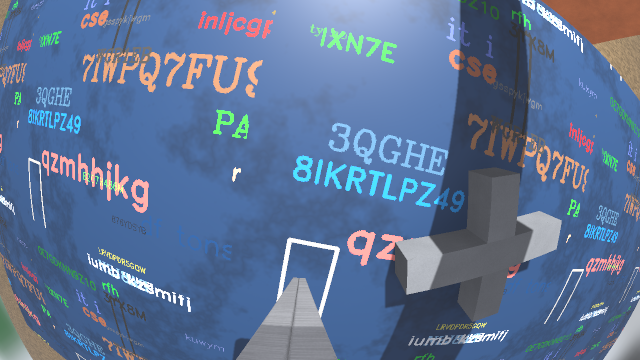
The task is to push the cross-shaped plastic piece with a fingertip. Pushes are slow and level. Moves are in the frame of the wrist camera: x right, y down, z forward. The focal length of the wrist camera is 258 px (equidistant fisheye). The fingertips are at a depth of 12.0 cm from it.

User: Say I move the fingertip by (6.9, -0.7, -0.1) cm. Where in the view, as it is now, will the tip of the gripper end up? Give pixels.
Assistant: (434, 268)

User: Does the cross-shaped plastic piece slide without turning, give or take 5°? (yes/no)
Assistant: yes
